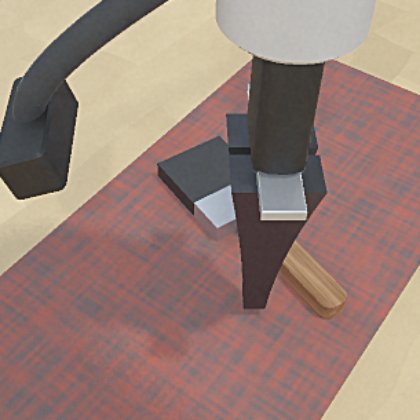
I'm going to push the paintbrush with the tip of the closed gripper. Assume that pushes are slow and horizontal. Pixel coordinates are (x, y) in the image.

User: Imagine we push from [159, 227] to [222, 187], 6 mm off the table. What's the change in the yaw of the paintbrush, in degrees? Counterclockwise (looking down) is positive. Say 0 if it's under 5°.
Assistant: -23
